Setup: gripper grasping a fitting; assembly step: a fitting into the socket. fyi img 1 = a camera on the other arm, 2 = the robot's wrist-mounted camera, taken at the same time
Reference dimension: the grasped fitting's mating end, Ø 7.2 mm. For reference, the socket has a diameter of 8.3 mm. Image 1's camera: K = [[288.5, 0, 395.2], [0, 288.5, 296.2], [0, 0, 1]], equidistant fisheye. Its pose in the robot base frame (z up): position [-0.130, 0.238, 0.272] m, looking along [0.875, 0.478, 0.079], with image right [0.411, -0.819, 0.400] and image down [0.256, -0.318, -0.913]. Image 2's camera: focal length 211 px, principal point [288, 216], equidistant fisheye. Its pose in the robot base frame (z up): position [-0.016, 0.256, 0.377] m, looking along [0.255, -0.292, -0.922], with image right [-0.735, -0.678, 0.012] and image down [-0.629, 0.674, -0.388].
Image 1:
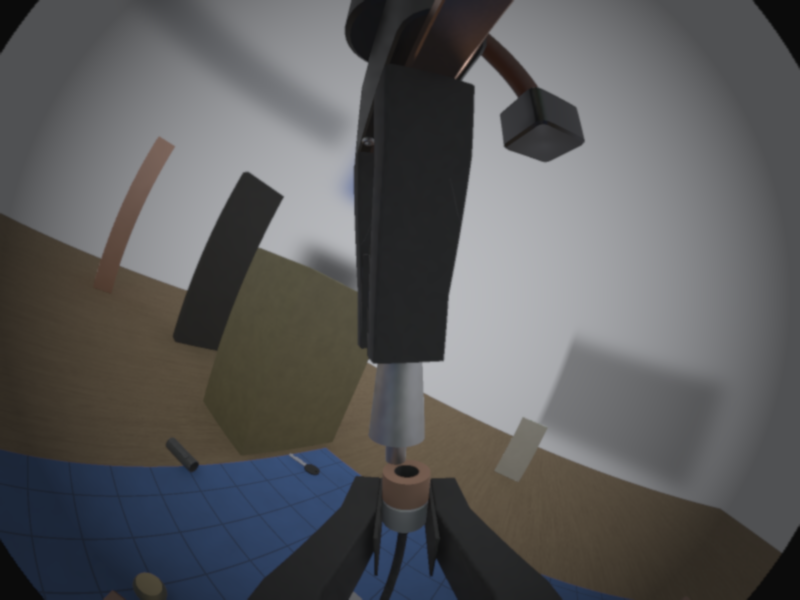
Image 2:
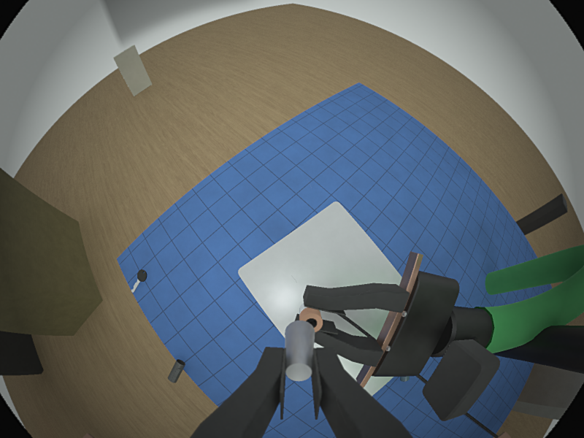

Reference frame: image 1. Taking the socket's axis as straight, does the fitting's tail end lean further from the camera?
yes
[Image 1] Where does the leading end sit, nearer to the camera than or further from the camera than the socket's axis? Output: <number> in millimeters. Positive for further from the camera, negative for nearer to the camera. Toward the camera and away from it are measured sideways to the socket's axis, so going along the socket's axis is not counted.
7
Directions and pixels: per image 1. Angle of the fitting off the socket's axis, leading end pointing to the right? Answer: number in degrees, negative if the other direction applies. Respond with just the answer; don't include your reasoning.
-0.8
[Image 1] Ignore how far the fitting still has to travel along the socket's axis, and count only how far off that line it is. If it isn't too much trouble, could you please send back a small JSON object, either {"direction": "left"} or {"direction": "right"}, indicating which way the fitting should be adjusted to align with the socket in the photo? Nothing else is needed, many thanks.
{"direction": "right"}
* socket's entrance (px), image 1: [406, 471]
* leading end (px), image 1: [395, 460]
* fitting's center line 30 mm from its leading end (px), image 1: [399, 381]
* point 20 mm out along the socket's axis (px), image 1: [409, 419]
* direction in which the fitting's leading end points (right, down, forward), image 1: [-0.04, 1.00, -0.05]
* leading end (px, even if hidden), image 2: [300, 326]
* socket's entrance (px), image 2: [311, 323]
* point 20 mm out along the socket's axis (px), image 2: [313, 338]
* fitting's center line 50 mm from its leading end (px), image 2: [298, 370]
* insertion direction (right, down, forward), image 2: [0.03, 0.01, 1.00]
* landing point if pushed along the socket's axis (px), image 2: [300, 325]
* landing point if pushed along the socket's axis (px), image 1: [395, 460]
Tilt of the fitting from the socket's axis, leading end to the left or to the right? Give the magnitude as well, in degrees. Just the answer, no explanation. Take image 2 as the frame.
right, 1.3°
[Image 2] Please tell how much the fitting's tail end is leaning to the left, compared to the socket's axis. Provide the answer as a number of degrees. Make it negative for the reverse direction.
1.3
